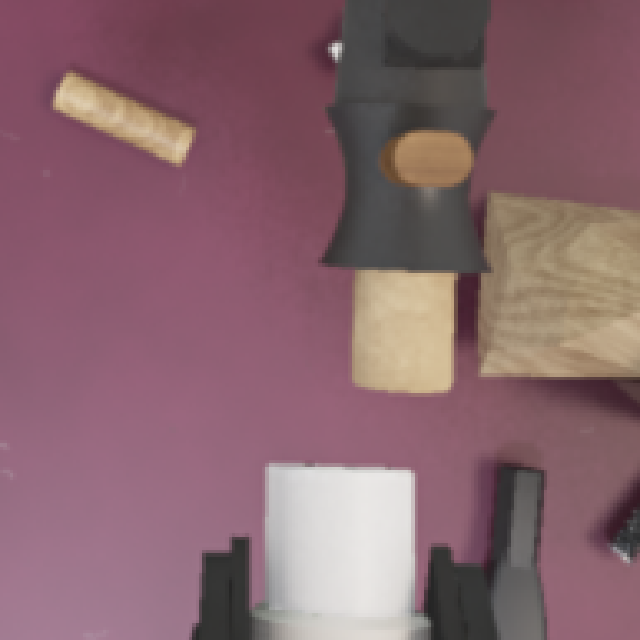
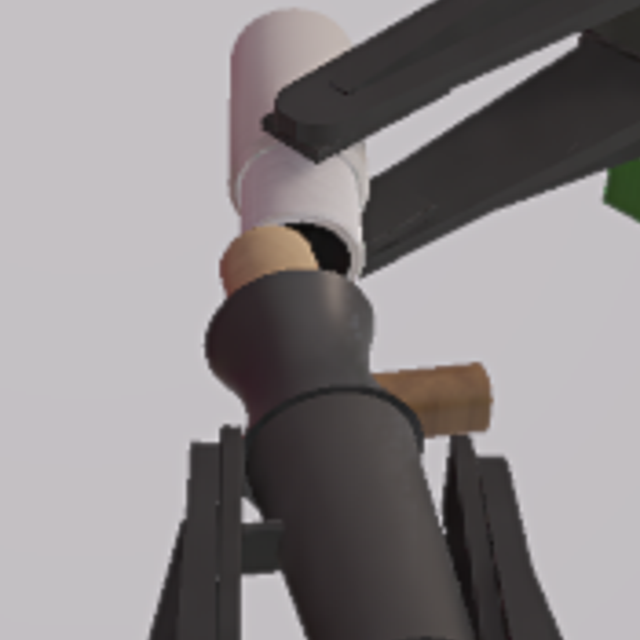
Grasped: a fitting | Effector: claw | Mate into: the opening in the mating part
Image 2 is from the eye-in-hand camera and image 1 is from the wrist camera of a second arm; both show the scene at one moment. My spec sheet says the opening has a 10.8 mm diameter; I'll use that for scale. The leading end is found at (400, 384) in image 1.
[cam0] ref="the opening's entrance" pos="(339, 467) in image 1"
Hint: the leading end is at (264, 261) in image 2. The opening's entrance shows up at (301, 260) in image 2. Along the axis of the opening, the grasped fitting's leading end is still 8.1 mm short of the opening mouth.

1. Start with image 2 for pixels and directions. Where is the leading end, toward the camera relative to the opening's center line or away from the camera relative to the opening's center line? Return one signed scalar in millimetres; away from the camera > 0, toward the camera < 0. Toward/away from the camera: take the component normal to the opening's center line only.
-6.7
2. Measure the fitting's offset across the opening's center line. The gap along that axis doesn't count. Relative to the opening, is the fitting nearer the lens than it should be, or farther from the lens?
Nearer
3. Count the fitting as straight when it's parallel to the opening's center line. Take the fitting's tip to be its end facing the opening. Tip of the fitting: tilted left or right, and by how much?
Left by 12°
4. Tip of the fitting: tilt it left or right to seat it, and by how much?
Right by 12°
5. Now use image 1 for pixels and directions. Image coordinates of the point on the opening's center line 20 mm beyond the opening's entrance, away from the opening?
(339, 257)
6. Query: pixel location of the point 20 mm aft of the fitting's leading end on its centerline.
(407, 182)
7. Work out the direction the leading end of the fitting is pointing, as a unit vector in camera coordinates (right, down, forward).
[-0.04, 1.00, -0.02]
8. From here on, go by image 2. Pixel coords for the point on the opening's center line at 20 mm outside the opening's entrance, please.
(307, 391)
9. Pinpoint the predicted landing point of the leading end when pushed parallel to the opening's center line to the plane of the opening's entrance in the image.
(264, 213)
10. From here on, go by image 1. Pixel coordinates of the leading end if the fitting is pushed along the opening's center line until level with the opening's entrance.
(401, 469)
